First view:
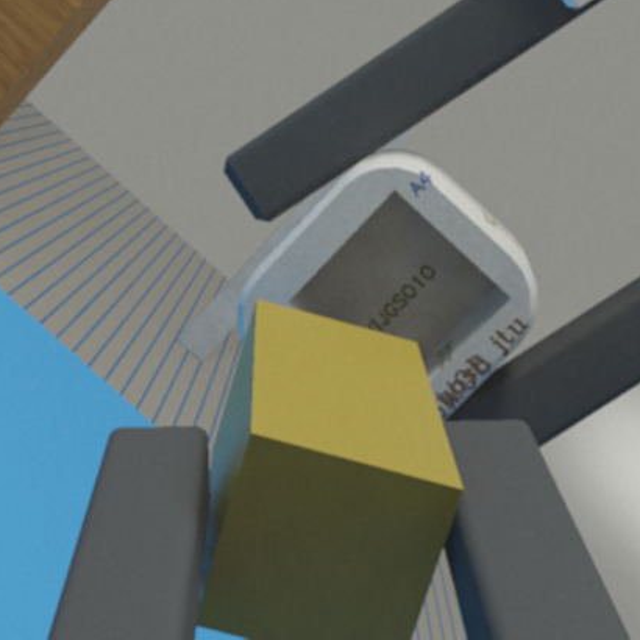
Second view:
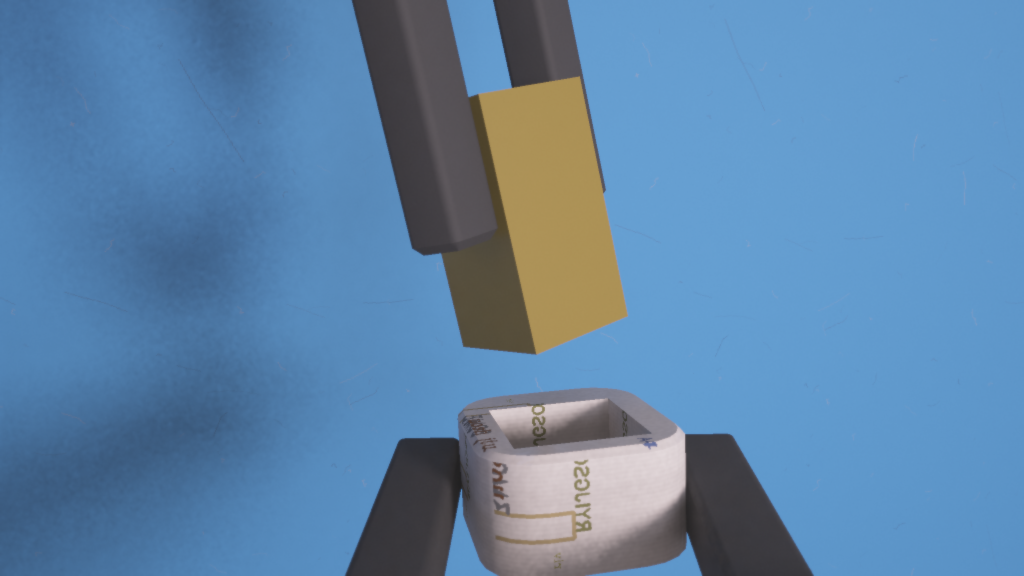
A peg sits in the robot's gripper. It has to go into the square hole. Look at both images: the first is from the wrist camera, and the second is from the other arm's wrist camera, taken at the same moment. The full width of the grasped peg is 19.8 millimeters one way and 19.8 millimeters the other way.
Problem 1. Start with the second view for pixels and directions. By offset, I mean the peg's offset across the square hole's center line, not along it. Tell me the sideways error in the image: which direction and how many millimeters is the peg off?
Left, 2.8 mm
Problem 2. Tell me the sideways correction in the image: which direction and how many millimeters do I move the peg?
Right, 2.8 mm
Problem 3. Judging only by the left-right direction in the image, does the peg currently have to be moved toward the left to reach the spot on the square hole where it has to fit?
No
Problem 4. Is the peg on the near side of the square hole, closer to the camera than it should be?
No
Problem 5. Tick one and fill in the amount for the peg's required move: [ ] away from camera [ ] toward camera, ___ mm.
Toward camera, 13.4 mm
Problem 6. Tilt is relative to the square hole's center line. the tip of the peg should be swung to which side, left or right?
left
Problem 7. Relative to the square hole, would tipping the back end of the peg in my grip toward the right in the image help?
Yes
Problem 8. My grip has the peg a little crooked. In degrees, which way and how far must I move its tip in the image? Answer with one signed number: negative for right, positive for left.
10°
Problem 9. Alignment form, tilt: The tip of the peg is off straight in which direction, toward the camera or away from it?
The tip is off straight by 3° away from the camera.
